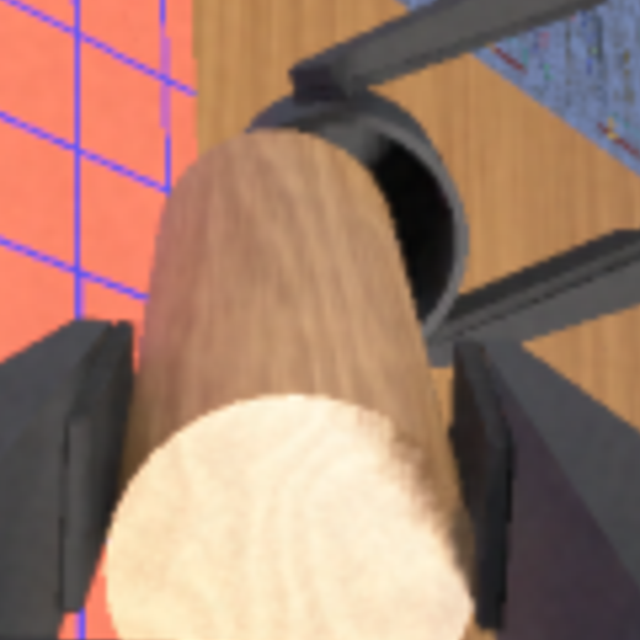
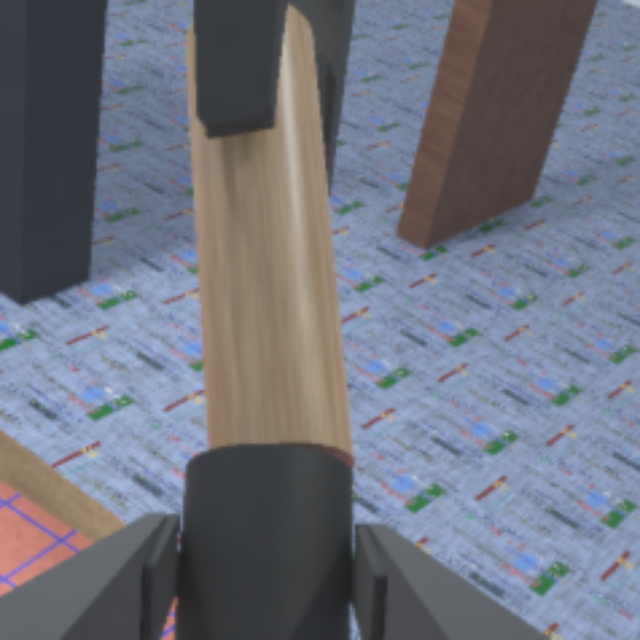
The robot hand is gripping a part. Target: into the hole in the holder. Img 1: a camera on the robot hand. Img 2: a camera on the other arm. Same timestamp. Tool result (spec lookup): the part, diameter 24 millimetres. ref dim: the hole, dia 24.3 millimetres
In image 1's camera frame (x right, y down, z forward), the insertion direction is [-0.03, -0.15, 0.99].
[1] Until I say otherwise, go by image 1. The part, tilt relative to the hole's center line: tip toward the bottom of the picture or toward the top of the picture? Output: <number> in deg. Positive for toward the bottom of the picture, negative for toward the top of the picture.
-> -6
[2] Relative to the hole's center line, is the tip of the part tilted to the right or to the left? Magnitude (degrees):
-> 2° left
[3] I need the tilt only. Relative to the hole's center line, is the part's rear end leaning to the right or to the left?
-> Right
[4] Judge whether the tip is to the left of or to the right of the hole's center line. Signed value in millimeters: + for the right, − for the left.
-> -6.4
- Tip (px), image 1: [275, 246]
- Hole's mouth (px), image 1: [338, 242]
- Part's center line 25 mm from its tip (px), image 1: [278, 314]
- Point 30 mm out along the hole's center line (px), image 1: [341, 288]
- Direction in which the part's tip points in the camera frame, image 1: [-0.05, -0.25, 0.97]
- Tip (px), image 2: [282, 469]
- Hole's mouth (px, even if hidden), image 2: [269, 474]
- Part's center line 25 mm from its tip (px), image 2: [271, 333]
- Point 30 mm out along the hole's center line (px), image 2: [277, 305]
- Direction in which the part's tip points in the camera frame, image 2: [0.08, 0.95, -0.31]
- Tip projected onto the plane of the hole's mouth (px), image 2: [281, 487]
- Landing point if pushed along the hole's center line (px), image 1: [275, 242]
